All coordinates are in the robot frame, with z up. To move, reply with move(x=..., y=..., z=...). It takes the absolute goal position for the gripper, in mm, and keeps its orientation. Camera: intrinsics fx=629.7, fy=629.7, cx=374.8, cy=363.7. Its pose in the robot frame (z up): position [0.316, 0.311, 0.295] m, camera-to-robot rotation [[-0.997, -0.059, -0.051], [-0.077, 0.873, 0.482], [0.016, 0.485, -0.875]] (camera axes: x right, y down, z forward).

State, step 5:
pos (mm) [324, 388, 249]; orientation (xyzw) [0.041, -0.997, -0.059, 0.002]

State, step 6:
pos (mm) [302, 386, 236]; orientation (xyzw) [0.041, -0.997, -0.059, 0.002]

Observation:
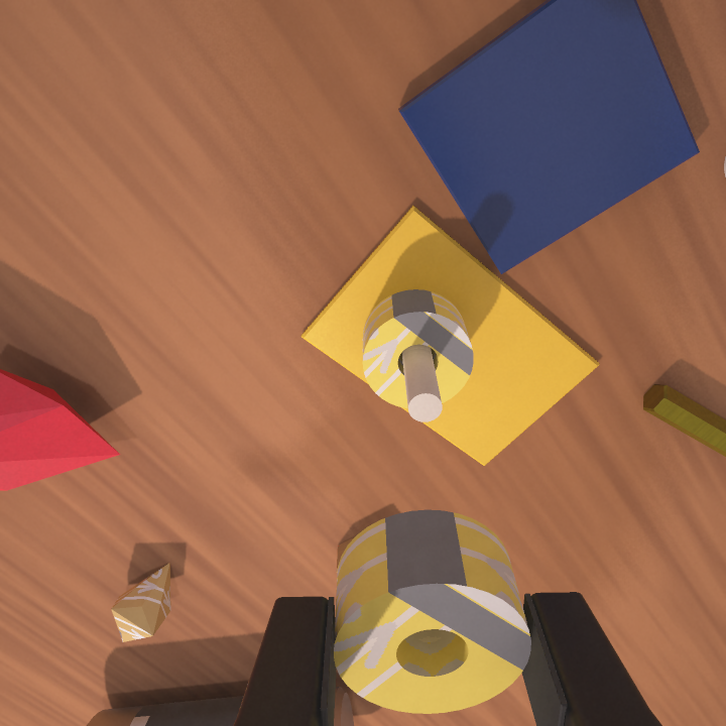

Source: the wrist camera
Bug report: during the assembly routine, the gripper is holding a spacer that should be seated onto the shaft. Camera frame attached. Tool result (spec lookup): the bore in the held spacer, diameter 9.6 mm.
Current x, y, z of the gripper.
[302, 386, 236]
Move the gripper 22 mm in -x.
move(x=280, y=386, z=236)
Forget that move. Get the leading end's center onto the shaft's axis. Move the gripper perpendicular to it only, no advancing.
move(x=298, y=383, z=236)
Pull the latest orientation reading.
[0.041, -0.997, -0.059, 0.002]
